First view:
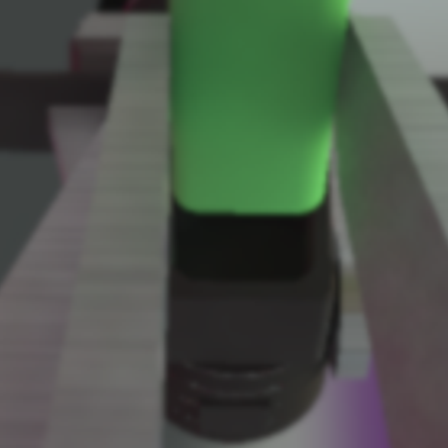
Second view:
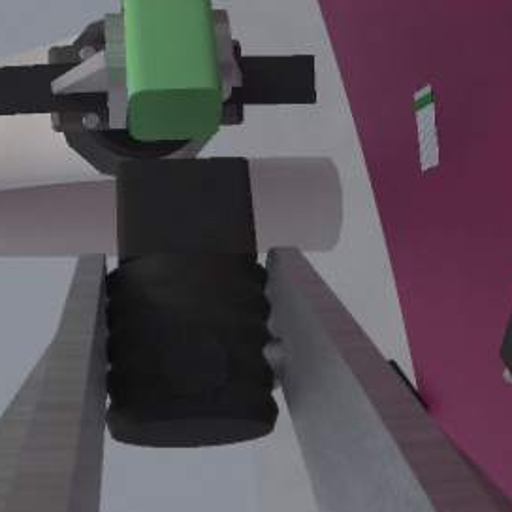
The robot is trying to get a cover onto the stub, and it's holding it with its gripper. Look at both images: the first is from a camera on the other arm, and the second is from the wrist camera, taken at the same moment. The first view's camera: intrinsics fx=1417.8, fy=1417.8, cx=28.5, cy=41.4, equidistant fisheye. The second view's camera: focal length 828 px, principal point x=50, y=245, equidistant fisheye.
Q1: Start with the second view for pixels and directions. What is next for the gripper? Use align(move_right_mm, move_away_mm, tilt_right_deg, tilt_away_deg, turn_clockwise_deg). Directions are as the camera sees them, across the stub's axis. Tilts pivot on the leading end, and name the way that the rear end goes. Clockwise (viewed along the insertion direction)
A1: align(0.0, 0.0, 0, 0, 0)
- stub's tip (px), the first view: x=248, y=148
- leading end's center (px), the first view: x=243, y=220
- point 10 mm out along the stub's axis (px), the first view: x=244, y=205
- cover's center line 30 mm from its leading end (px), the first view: x=234, y=350
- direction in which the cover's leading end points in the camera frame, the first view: [-0.09, -0.63, -0.77]
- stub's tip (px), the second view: x=175, y=115
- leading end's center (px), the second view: x=180, y=189
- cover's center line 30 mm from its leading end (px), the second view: x=190, y=389
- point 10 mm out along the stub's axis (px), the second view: x=179, y=171
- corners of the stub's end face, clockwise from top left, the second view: x=127, y=90, x=224, y=87, x=218, y=138, x=130, y=141
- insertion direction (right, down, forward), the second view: [0.01, -0.91, 0.41]
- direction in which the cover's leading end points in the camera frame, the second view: [0.01, -0.91, 0.41]
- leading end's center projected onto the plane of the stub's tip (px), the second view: x=175, y=115
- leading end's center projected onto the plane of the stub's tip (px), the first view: x=248, y=148
